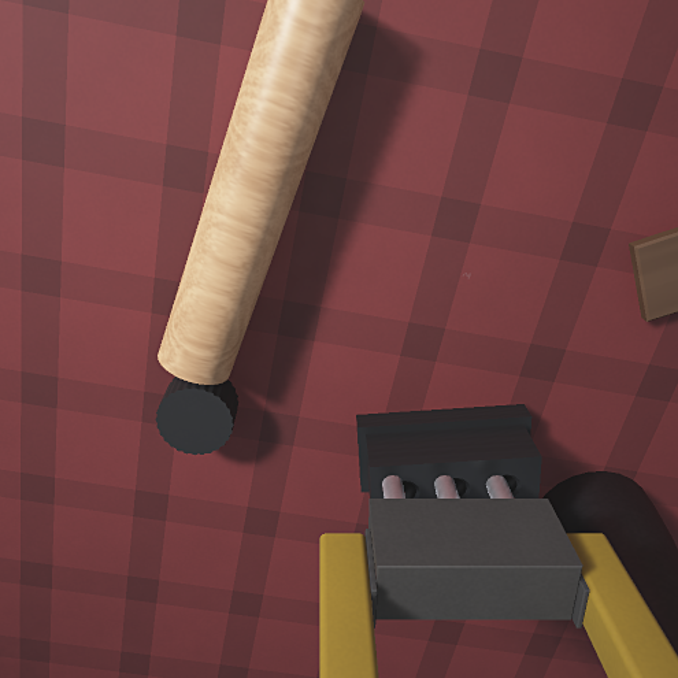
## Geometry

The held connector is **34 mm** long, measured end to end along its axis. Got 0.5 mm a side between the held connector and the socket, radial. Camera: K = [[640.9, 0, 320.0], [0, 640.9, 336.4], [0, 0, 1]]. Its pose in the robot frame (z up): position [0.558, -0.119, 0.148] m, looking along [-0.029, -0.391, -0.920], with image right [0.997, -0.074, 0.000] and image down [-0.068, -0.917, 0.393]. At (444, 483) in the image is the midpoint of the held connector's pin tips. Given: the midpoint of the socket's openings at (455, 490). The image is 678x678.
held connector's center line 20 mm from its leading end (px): (461, 543)
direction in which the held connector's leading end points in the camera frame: [0.00, -0.39, 0.92]
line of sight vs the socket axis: 38.1 deg
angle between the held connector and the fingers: 0.0 deg
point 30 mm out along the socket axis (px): (484, 584)
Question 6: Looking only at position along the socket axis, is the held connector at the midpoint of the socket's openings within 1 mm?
no
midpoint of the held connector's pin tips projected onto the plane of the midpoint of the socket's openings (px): (441, 475)
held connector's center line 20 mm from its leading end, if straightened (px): (461, 543)
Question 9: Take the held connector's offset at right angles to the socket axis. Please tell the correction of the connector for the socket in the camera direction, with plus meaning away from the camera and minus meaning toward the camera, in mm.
+5.2 mm
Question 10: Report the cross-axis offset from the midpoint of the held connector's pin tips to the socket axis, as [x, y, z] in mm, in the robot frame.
[3.2, -4.6, 0.0]
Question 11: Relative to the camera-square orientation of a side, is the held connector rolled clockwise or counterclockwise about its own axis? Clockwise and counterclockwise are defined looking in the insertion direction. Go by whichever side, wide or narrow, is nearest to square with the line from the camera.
clockwise
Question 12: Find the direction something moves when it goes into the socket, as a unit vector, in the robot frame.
[0.00, 0.00, -1.00]
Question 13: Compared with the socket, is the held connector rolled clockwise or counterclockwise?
clockwise
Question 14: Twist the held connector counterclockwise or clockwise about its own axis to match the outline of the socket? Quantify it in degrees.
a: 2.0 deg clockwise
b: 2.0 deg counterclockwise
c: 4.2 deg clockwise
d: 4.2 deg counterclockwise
d
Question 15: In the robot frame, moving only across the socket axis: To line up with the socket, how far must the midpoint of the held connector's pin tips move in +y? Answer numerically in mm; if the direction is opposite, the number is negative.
-4.6
